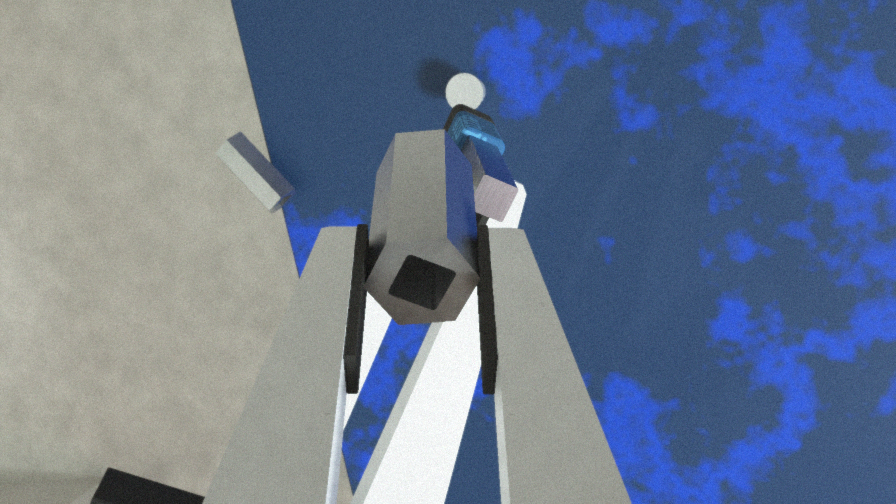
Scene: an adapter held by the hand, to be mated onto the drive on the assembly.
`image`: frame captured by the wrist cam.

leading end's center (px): (424, 168)
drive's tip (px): (493, 198)
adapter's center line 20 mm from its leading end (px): (423, 213)
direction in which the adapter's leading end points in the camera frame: [-0.01, -0.55, 0.84]
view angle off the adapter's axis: 27.9 degrees
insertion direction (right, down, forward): [-0.07, -0.38, 0.92]
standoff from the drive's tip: 0.6 cm
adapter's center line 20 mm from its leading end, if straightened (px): (428, 196)
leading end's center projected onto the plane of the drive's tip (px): (422, 160)

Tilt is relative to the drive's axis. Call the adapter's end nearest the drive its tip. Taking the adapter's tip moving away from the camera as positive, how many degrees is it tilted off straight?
-9.8°

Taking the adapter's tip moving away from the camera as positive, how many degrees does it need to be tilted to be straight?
9.8°

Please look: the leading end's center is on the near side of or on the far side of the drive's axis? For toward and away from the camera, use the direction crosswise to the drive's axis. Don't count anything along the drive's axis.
near side

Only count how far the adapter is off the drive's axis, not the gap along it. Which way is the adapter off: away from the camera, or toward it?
toward

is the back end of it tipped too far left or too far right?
left

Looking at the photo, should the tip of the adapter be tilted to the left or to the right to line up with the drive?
To the left.

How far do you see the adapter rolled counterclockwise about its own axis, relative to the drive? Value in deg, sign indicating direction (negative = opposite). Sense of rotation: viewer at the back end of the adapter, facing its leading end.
0.0
